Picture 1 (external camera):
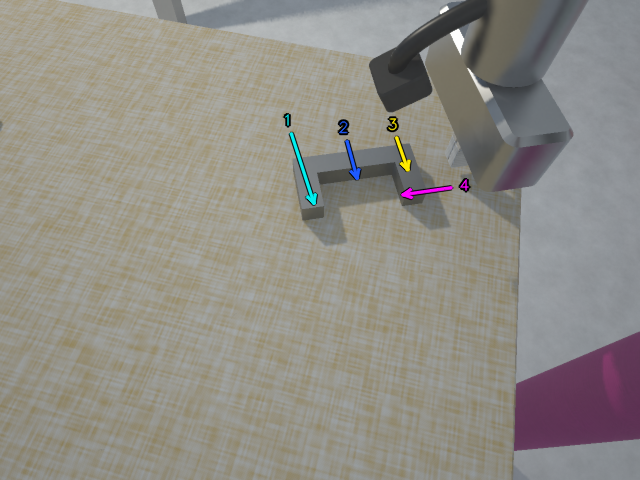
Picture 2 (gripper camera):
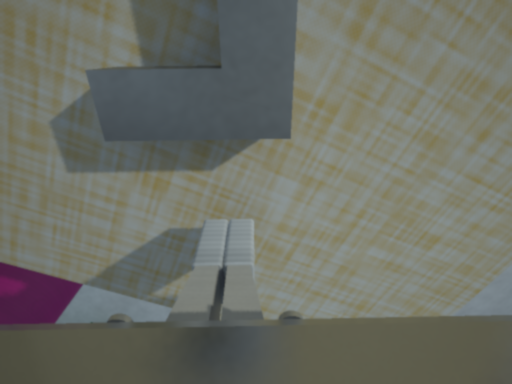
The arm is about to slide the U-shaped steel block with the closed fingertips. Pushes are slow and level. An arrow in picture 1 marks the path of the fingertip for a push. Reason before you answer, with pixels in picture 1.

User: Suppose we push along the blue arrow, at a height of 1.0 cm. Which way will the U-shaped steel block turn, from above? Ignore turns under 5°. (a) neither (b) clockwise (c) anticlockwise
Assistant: Center of mass: [355, 174]
Path: [347, 141] to [357, 178]
The line of the push goes through the center of mass.
That leaves almost no lever to turn it.
Answer: a
